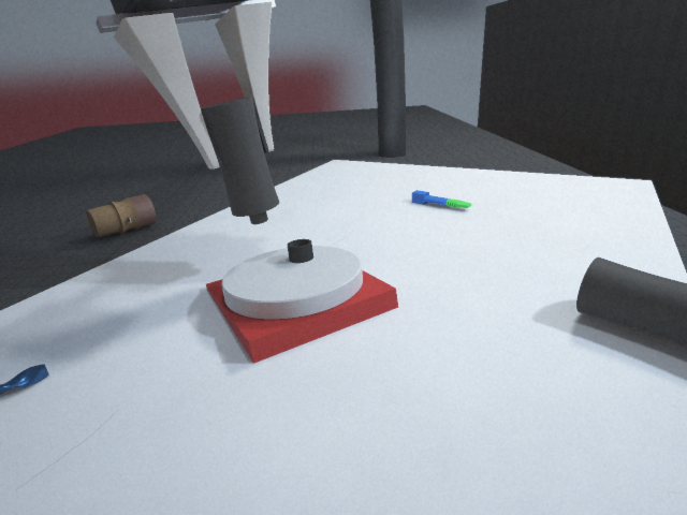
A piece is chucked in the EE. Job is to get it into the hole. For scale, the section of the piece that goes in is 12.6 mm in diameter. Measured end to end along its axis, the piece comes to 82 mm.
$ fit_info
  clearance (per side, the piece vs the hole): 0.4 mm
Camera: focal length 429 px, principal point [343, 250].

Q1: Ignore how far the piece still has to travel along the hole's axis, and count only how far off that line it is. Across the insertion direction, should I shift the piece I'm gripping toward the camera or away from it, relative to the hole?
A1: I should shift it toward the camera.
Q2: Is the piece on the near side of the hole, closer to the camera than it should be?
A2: No
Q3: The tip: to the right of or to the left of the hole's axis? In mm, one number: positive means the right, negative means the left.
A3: -25
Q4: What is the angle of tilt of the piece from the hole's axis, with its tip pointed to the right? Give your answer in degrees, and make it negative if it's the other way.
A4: 6
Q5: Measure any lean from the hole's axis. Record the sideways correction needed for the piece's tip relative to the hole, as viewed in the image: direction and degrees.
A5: Left, 6°
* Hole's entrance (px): [299, 243]
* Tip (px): [259, 221]
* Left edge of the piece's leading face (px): [251, 223]
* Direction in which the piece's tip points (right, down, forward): [0.19, 0.90, 0.40]
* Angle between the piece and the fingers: 7 deg
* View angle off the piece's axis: 73 deg
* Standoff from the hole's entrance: 14 mm
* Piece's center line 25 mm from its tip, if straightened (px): [253, 186]
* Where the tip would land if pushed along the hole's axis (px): [262, 239]
